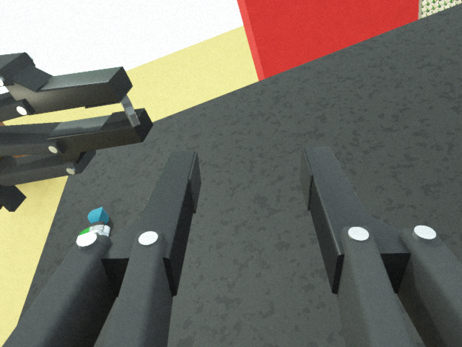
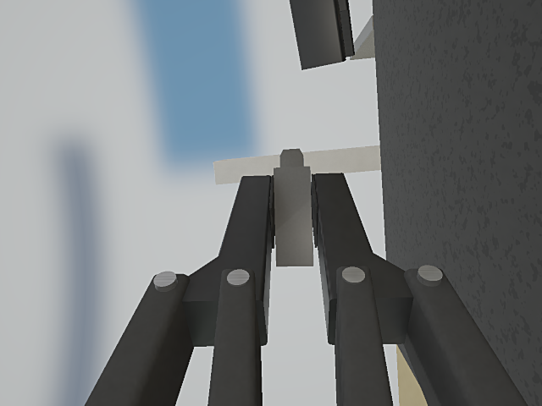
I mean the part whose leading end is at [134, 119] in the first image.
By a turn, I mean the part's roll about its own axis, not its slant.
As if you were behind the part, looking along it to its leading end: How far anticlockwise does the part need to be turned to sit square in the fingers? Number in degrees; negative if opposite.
-4.9
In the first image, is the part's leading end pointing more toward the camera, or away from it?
Toward
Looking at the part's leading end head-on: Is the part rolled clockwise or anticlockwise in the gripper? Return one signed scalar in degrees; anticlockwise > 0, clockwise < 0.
-4.9
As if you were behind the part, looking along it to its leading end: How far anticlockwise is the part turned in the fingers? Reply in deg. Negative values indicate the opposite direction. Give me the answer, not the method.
4.9
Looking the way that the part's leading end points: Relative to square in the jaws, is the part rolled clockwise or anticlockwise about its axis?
Anticlockwise
